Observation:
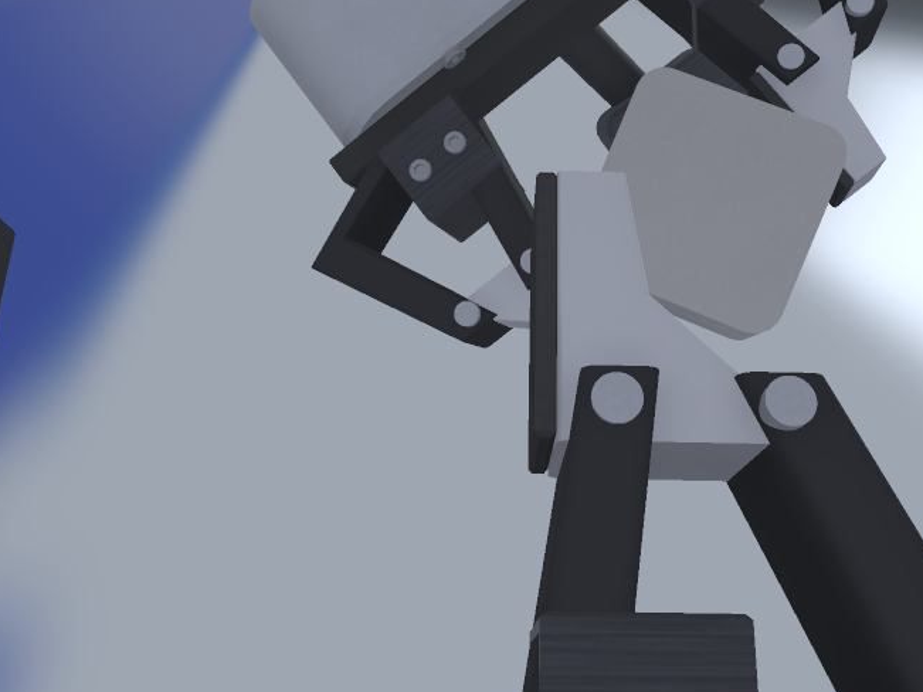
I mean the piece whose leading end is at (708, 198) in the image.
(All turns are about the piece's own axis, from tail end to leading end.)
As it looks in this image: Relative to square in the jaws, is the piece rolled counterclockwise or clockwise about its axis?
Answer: counterclockwise
